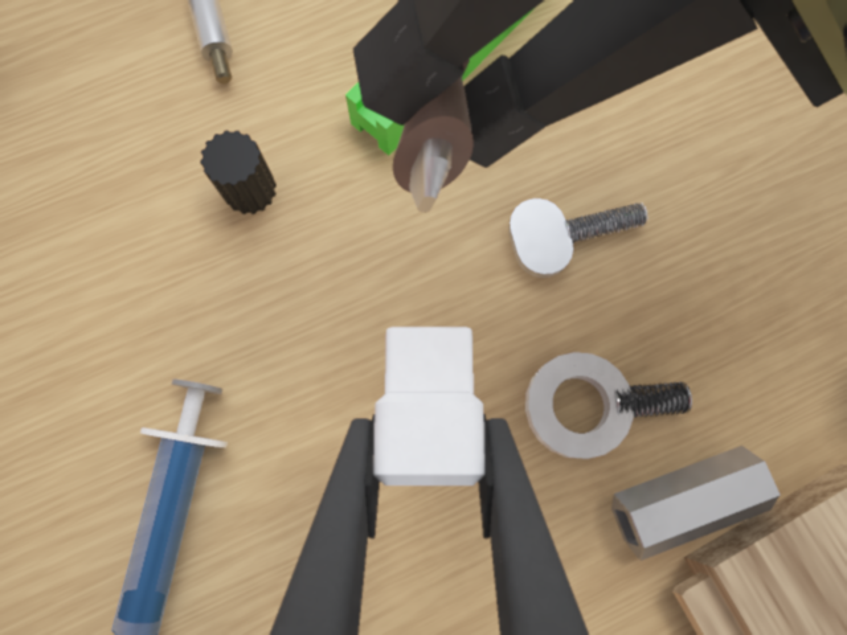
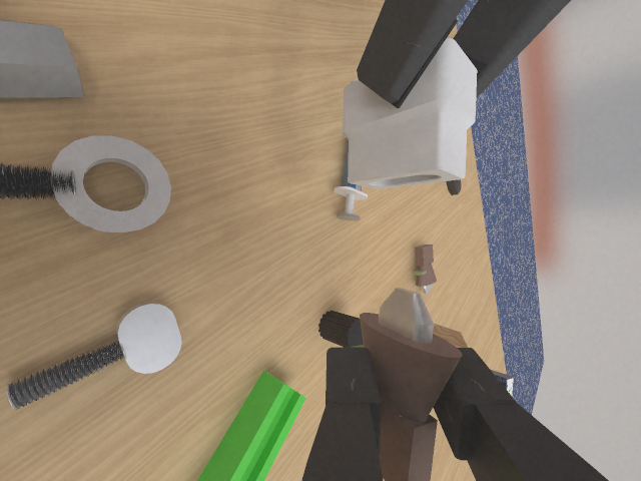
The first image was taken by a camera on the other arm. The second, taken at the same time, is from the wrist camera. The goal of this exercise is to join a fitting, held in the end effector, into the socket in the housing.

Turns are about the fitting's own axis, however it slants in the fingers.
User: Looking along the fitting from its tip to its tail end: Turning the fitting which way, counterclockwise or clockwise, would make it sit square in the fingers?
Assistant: clockwise
